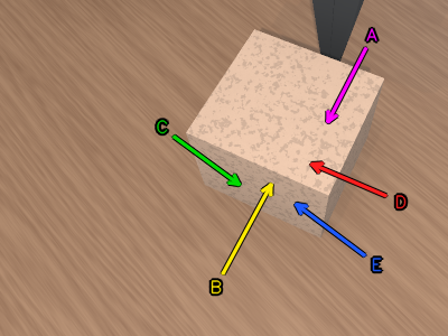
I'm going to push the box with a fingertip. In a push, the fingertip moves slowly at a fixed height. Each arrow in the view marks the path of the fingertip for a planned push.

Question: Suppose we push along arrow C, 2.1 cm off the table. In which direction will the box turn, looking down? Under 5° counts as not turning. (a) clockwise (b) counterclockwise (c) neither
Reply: b
